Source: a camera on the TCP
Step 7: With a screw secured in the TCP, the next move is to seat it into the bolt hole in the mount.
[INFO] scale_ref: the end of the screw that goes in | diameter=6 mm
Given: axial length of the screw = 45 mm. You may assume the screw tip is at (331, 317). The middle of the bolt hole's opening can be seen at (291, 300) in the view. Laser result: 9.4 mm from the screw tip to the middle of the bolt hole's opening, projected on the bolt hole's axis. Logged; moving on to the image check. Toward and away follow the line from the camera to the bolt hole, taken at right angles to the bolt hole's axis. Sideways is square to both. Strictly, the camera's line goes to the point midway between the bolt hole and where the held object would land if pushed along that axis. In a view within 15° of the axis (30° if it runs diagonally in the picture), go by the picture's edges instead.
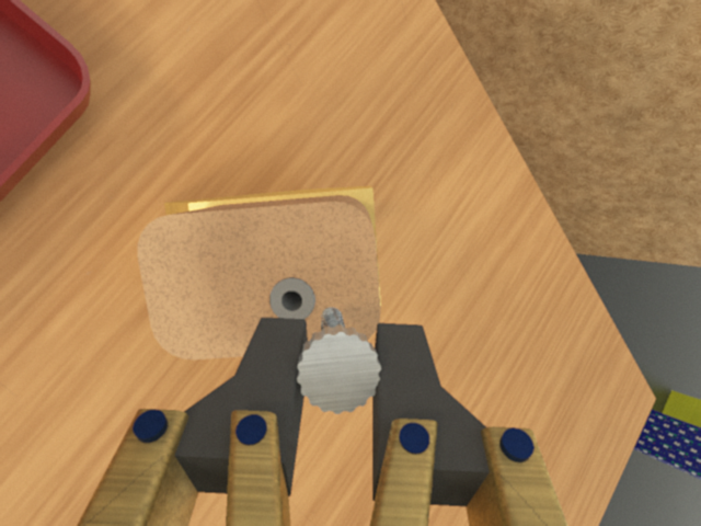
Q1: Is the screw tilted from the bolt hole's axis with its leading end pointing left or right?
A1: Left
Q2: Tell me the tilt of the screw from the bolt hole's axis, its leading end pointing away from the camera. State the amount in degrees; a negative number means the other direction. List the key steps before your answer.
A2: Leading end at (331, 317)
30 mm back along its center line: (335, 348)
If it were straight, that would be at (322, 365)
The difference has a component of 19.7 px toward the camera
At about 4.51 px/mm, that's 19.7 / 4.51 = 4.4 mm
Its tail end leans asin(4.4 / 30) = 8° that way, so its leading end points away from the camera
Final answer: 8
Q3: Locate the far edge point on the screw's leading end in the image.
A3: (328, 326)
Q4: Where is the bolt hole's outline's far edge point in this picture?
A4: (288, 310)
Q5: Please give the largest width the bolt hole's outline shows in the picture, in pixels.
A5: 21
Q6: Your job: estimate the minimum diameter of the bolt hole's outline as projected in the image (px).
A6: 20
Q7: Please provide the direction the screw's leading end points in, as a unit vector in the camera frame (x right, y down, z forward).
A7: [-0.08, -0.08, 0.99]
